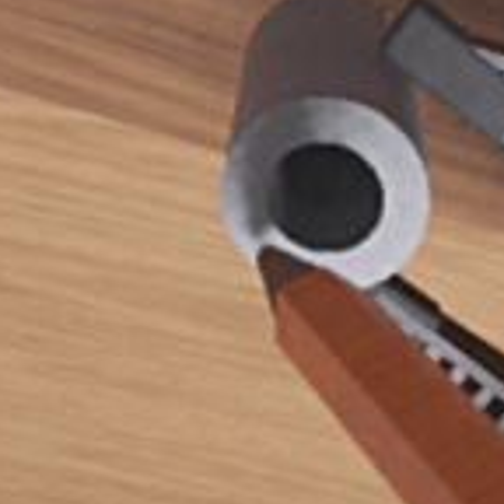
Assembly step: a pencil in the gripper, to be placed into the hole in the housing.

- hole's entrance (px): (325, 199)
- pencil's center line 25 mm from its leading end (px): (322, 318)
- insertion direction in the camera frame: [-0.10, -0.57, 0.82]
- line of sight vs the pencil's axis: 24°
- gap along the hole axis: 0.8 mm
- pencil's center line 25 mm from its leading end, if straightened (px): (241, 343)
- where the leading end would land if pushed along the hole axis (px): (255, 238)
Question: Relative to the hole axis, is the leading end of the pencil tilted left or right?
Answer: left
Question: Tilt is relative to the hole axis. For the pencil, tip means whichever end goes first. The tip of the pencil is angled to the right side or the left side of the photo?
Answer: It is angled to the left side.
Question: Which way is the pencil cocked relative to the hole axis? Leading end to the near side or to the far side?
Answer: far side
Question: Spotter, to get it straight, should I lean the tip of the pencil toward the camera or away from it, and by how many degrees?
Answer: Toward the camera, 7°
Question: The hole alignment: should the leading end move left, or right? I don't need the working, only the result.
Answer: right
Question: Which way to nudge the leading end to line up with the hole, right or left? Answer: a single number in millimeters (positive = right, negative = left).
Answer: 7.3
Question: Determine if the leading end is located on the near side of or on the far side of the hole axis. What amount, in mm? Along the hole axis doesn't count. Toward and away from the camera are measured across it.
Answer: far side, 5.7 mm
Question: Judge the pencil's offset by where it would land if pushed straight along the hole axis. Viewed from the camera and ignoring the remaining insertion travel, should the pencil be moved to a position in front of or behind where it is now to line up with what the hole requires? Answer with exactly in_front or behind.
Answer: in_front
